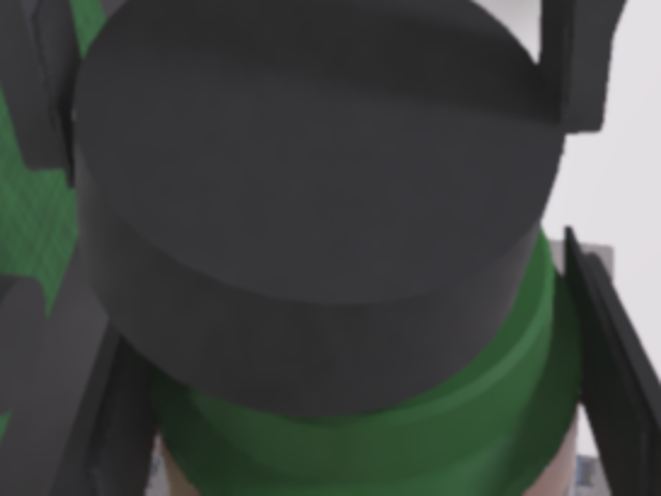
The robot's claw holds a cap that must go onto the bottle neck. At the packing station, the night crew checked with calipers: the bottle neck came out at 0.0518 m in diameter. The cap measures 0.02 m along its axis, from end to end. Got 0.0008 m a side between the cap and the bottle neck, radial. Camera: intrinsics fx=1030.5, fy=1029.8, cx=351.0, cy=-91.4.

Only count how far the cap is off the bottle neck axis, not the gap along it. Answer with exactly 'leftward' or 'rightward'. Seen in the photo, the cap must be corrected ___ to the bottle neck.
rightward
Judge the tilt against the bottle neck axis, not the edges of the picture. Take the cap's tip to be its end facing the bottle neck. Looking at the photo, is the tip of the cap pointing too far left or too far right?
It's pointing too far left.
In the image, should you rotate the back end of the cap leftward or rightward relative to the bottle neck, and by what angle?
Leftward, 9.6°
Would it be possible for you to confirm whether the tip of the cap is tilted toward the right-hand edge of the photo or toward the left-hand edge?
It is tilted toward the left-hand edge.
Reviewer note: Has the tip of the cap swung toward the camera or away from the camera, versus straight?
The tip has swung 7.7° away from the camera.
